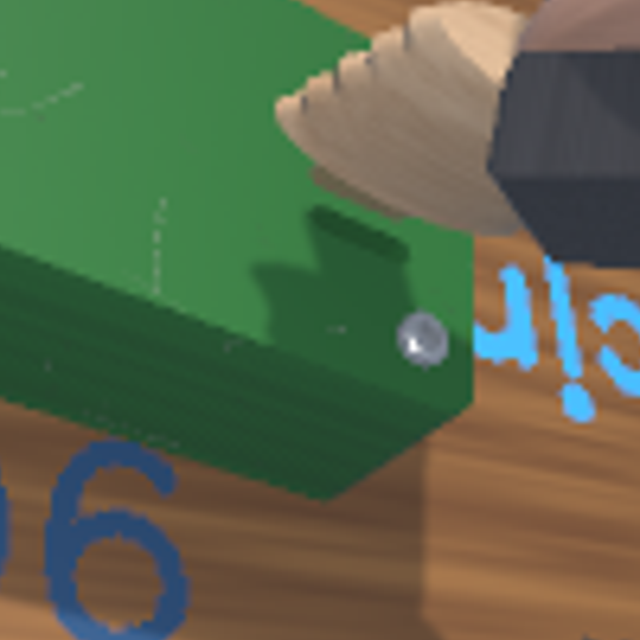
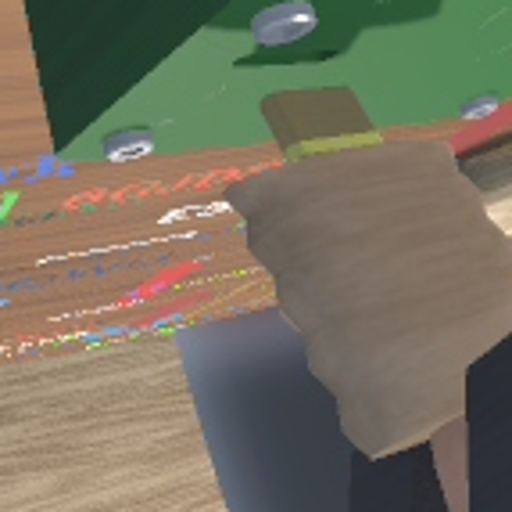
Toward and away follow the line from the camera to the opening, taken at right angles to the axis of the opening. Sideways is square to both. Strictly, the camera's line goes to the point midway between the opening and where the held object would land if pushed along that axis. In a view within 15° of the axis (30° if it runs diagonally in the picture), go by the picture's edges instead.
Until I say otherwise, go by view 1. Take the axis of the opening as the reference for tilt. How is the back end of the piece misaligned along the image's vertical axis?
Tilted down
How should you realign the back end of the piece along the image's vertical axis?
Tilt it up
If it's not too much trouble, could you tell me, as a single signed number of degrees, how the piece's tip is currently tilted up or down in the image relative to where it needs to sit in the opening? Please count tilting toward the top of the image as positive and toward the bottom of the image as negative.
+8°
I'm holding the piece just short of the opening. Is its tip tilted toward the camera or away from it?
Away from the camera.
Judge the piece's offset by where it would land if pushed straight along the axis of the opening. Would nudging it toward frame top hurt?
Yes
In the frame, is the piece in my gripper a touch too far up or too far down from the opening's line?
up
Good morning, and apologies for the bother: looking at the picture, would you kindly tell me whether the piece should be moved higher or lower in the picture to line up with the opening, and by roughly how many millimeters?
Lower, by 3 mm
